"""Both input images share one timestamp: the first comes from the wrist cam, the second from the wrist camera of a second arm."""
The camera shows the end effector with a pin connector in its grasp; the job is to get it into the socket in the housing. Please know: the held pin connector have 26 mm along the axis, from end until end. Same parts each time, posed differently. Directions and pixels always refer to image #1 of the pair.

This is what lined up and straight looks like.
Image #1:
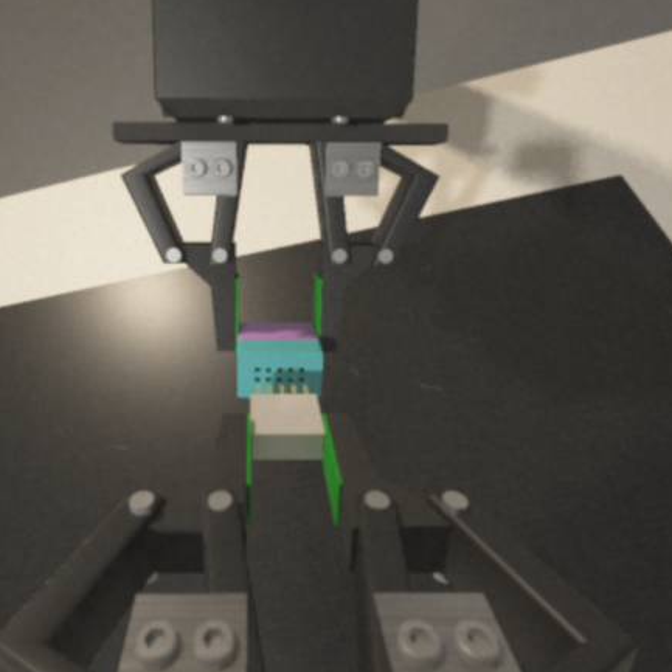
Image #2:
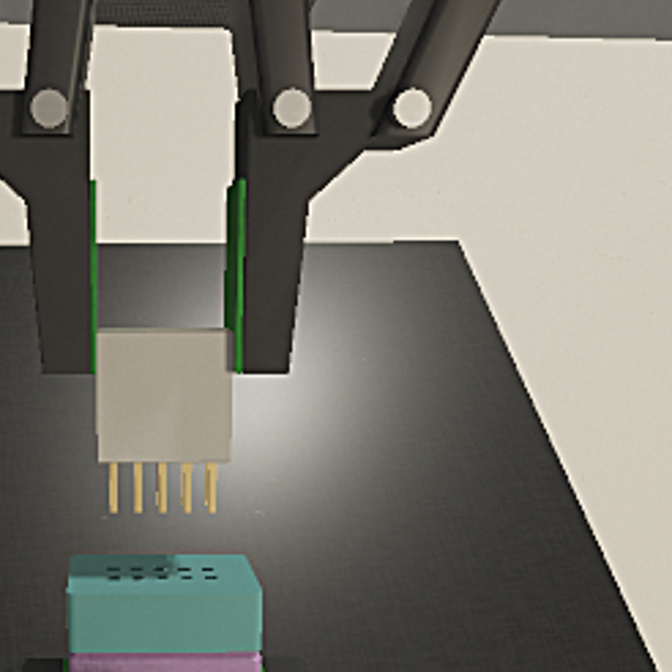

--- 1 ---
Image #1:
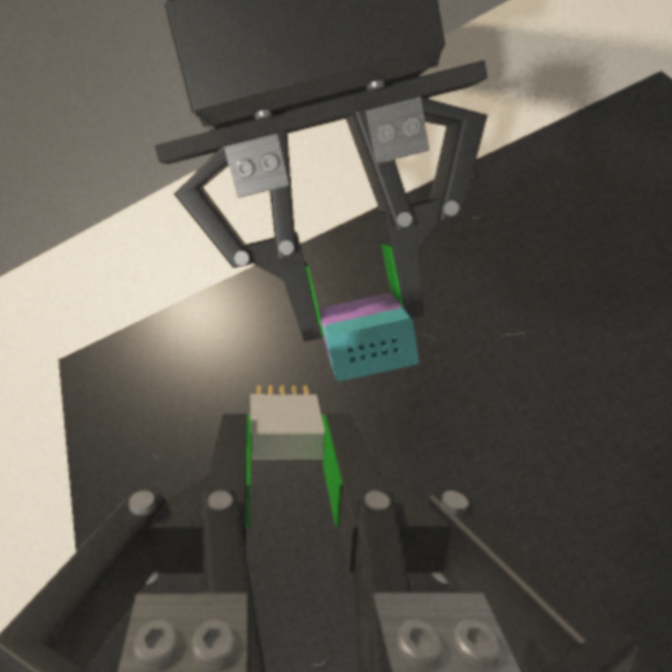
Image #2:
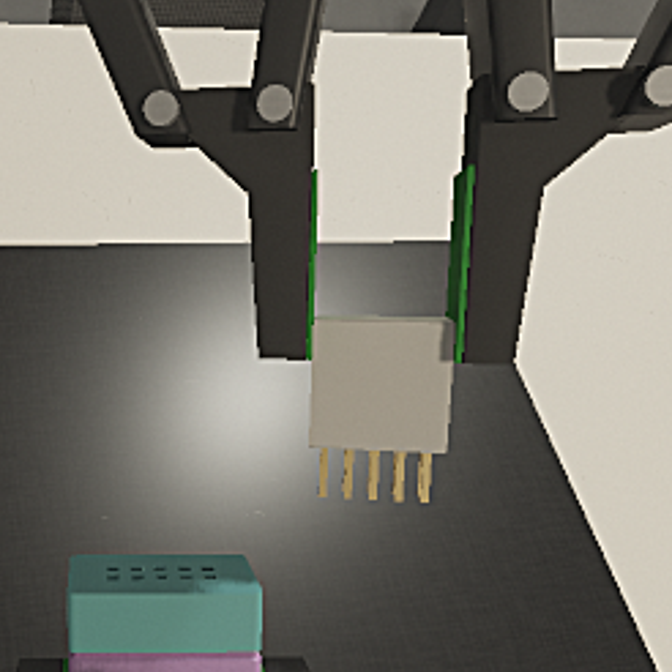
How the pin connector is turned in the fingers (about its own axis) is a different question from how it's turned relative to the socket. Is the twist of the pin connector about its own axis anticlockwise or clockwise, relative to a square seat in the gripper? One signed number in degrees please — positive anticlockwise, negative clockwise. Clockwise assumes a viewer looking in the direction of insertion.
0
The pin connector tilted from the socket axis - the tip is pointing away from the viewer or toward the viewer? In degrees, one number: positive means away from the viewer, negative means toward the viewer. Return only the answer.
+1
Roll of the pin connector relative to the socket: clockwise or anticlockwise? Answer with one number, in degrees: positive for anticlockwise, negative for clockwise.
-14
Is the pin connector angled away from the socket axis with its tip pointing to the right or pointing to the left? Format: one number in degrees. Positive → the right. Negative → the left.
0
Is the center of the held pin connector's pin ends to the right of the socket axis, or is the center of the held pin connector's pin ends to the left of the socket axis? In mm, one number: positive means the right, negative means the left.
-30.7
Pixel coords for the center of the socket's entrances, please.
(373, 350)

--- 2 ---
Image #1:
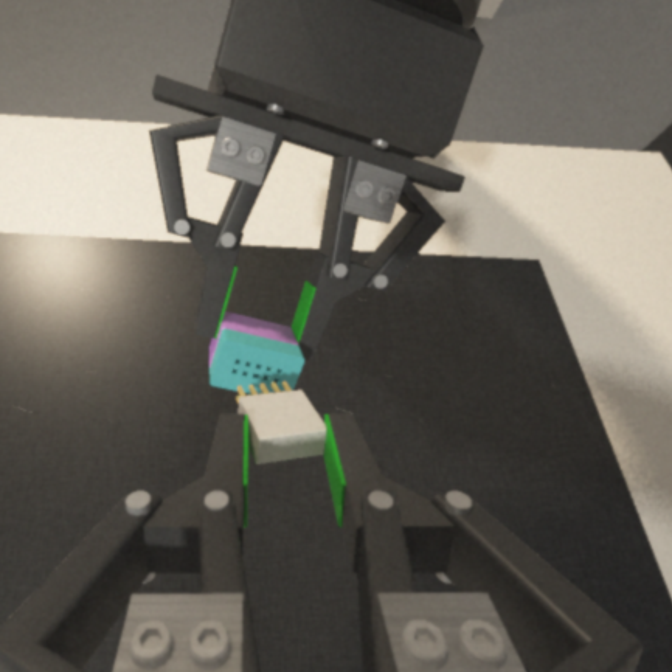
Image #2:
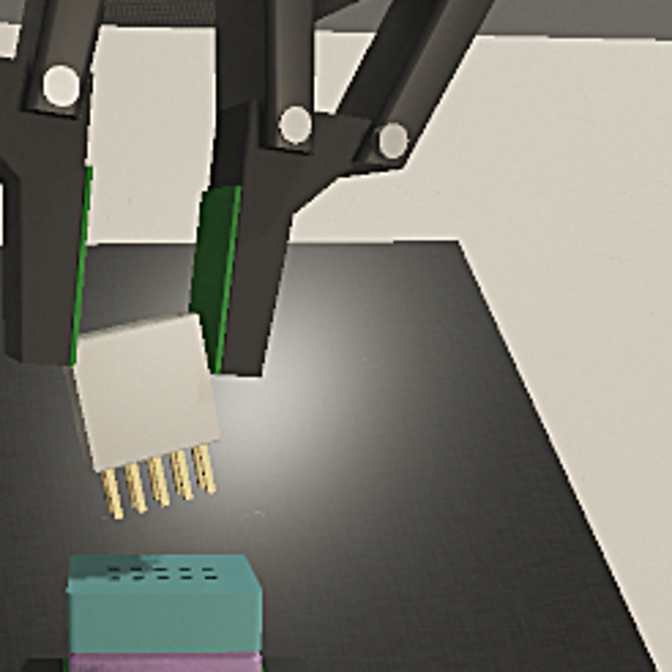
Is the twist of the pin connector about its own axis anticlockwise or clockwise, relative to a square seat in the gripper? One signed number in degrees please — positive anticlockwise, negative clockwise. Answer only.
-5
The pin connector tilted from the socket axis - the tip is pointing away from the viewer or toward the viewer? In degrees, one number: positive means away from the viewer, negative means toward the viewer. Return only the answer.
-4
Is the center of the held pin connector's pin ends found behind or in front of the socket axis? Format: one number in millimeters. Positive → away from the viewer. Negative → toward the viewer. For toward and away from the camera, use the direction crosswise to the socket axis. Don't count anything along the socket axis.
0.0
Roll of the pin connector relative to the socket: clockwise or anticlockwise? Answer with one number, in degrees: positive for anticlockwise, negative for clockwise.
+13
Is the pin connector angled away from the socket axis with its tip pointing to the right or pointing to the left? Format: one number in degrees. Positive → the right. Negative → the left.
-11
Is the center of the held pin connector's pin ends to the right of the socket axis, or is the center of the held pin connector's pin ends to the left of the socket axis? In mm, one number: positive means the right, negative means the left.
0.0
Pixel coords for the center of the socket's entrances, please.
(257, 371)

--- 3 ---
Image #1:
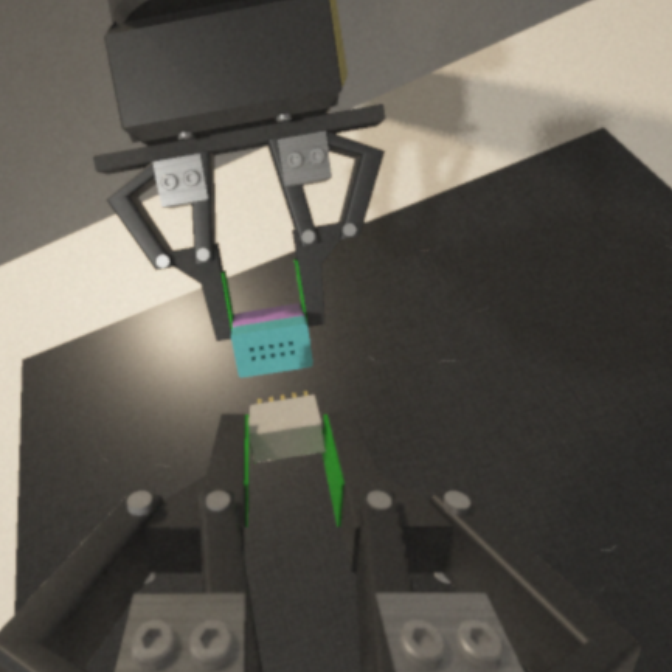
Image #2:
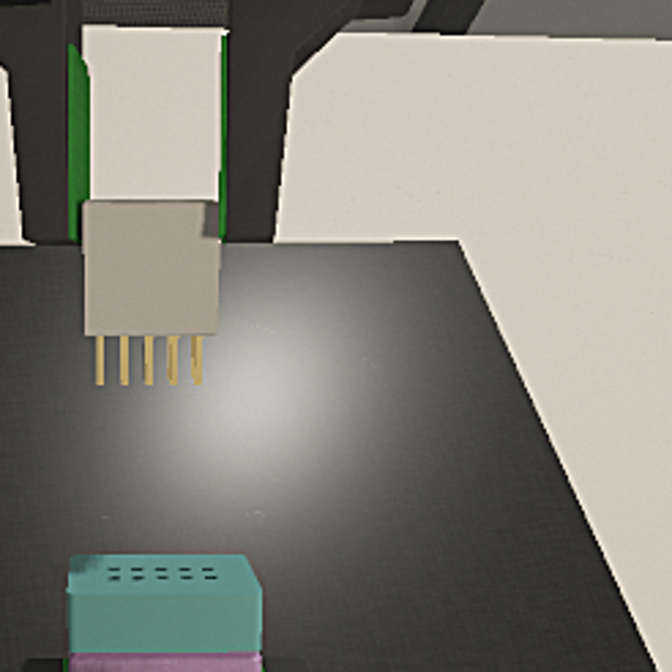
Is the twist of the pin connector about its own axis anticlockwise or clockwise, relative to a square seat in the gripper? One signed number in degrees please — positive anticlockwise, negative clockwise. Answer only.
+11
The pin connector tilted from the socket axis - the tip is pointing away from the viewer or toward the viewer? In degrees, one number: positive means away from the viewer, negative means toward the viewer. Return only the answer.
+7
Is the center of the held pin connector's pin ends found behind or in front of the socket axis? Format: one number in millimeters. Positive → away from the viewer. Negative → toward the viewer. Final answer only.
+4.5
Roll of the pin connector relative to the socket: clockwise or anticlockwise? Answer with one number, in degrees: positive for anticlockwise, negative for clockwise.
+1
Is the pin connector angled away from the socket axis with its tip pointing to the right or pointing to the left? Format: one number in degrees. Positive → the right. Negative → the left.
+1
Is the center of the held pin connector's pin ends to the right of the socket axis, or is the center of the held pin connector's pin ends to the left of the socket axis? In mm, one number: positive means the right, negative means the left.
+2.1
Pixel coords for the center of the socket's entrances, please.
(272, 351)
